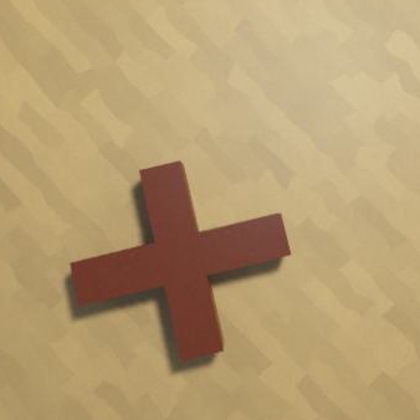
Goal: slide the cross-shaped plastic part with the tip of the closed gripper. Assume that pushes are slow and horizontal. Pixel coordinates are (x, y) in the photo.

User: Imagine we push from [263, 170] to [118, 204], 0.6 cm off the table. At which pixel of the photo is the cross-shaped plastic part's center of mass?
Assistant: [182, 257]

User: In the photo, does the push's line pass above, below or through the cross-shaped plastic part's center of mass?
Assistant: Above it

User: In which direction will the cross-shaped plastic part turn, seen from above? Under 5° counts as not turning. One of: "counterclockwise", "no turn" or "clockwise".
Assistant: counterclockwise
